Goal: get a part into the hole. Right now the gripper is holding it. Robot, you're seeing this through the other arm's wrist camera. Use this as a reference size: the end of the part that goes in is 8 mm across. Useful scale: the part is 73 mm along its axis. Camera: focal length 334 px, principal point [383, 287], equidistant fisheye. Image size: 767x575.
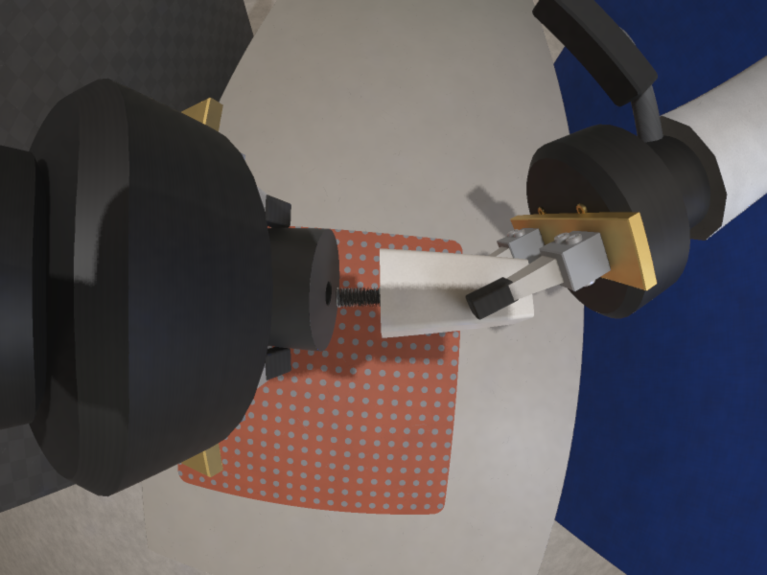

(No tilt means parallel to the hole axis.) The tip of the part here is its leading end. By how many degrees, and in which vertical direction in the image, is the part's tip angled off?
5° down
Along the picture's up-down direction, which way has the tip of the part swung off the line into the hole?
Downward
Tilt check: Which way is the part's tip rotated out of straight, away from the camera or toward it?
The tip is rotated 3° toward the camera.
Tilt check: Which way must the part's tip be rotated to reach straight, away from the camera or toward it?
The tip must be rotated 3° away from the camera.
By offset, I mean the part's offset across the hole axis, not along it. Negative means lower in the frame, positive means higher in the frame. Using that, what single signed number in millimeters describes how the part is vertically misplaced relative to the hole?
-1 mm
